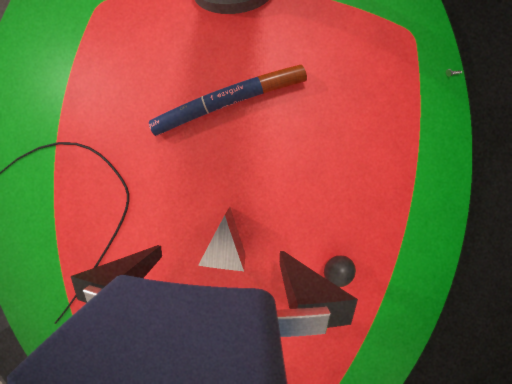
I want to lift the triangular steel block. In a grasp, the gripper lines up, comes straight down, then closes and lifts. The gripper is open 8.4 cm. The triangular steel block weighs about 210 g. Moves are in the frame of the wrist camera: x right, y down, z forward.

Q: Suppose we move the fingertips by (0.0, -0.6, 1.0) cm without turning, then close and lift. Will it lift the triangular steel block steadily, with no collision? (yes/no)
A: no
